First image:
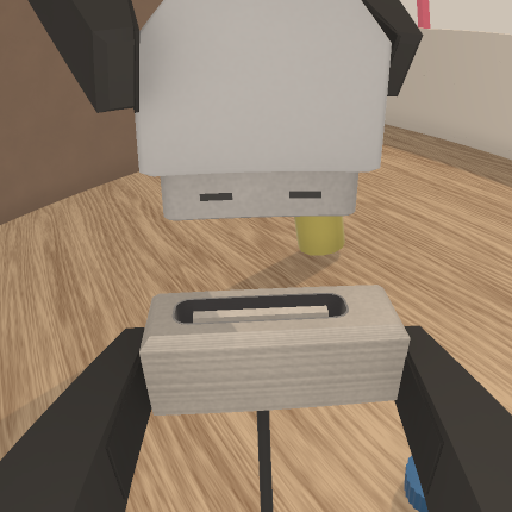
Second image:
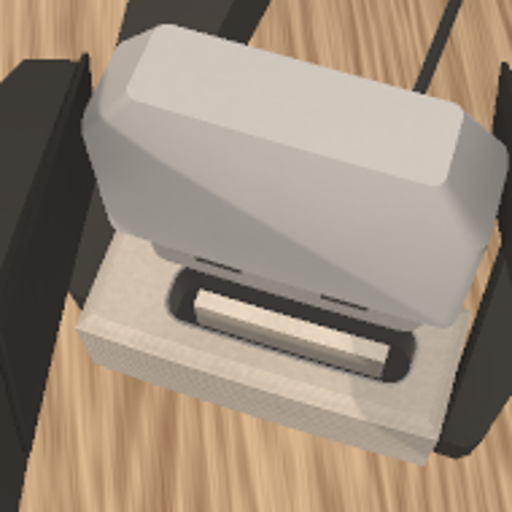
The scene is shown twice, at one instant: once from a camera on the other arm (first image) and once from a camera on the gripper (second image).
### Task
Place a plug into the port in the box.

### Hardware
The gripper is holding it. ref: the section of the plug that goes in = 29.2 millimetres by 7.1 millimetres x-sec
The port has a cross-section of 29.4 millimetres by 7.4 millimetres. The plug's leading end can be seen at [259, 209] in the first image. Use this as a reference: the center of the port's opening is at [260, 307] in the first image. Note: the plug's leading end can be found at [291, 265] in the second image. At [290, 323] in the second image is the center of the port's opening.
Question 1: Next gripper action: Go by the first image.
It's lined up and straight, so slide it straight in.

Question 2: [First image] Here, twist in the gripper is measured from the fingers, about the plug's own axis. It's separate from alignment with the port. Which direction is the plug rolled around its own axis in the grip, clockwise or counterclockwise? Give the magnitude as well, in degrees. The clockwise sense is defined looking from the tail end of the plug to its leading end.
Clockwise, 17°
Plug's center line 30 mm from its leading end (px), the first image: [262, 8]
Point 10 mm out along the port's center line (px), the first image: [260, 255]
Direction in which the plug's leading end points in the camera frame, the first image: [-0.04, 0.83, 0.56]
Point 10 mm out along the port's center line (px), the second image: [291, 293]
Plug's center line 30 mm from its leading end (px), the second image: [294, 115]
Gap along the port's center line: 17.8 mm
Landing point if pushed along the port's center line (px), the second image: [290, 324]
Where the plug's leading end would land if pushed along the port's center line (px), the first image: [260, 307]
